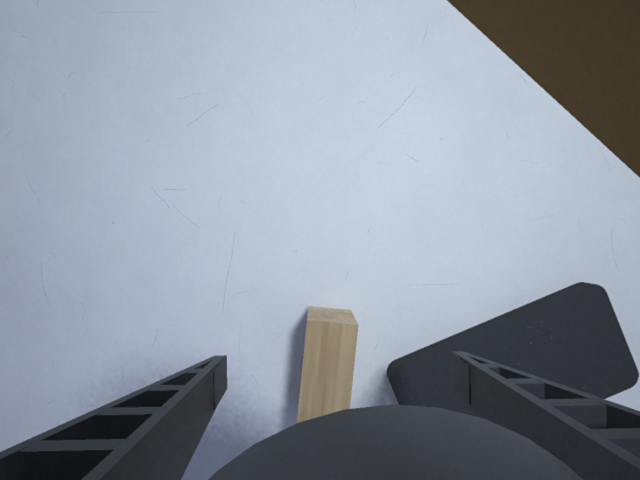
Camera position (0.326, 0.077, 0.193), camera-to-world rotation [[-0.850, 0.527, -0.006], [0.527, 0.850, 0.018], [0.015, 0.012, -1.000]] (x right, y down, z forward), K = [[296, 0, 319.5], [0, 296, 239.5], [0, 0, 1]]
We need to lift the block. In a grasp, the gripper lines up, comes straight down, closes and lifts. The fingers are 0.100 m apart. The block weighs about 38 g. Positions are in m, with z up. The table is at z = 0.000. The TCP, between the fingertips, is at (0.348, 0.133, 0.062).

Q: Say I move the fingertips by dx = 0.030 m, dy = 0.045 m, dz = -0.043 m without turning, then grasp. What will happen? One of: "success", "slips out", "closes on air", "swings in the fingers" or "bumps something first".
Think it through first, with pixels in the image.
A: Open fingertips: (246, 429) and (414, 426)
Their height above the table: 0.019 m
Way in: clear.
The fingers overlap it by 0.014 m from their tips.
Width at the pads: 0.027 m
Once gripped, the pads press on it head-on.
Weight: about 38 g
Center of mass: (325, 370), 0.032 m horizontally from the middle of where it's gripped
The pads can hold that.
Answer: success

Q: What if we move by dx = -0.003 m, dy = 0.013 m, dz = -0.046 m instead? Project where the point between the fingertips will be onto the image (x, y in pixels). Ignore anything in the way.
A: (349, 351)

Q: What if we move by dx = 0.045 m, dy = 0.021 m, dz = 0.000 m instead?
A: (279, 462)
